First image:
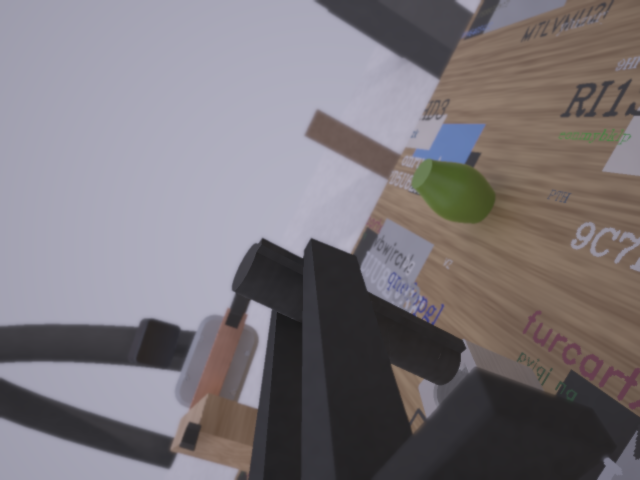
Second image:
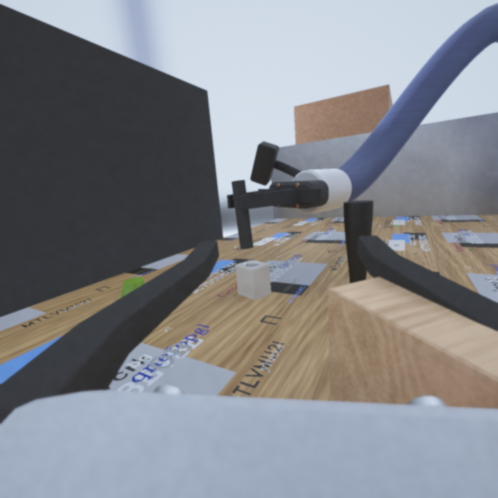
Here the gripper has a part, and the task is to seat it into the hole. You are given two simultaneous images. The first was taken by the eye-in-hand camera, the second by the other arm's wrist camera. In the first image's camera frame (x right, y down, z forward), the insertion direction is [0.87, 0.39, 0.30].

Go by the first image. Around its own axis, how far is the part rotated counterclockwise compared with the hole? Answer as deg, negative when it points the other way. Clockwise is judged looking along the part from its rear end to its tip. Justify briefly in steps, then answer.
Across its tip, its midline runs from (427, 378) to (462, 346)
Matched to the hole, that would run from (427, 378) to (462, 346)
So it's rolled about 0°
Final answer: 0
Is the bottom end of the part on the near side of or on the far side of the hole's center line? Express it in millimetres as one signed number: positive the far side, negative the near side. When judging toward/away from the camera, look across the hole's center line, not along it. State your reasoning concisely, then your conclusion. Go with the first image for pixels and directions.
The first image: tip at (444, 363), hole at (448, 387)
The second image: tip at (246, 247), hole at (252, 264)
Let g be the gap along the axis, d the offset away from the first image's camera, and s the offset downward in the first image
s ≈ -7.6 mm
In the first image it looks 3.7 mm out along the axis: 0.8 g + 0.6 d + 0.02 s = 3.7
In the second image it looks 20.1 mm out along the axis: 0.96 g - 0.28 d - 0.06 s = 20.1
Solving: g = 16.1 mm, d = -15.0 mm
Final answer: -15.0
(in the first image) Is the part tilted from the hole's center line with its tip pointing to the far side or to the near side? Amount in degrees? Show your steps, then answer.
Tip at (444, 363)
50 mm back along its center line: (323, 305)
If it were straight, that would be at (318, 312)
The difference has a component of 2.4 px to the near side
At about 1.1 px/mm, that's 2.4 / 1.1 = 2.2 mm
Its rear end leans asin(2.2 / 50) = 3° that way, so its tip points to the far side
Final answer: 3° to the far side
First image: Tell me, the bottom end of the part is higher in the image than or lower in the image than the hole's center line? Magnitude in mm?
7.6 mm higher
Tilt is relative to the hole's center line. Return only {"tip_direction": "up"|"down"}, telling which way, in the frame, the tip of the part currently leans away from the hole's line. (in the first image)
{"tip_direction": "down"}
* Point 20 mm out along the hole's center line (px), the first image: (406, 371)
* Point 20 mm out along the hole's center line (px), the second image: (250, 247)
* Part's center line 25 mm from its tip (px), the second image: (244, 226)
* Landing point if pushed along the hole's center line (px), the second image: (248, 260)
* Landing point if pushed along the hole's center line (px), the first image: (480, 377)
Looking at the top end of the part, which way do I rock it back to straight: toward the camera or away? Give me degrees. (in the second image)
Toward the camera, 3°
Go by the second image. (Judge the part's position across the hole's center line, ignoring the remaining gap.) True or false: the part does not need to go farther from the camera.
True
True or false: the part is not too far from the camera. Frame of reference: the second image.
False
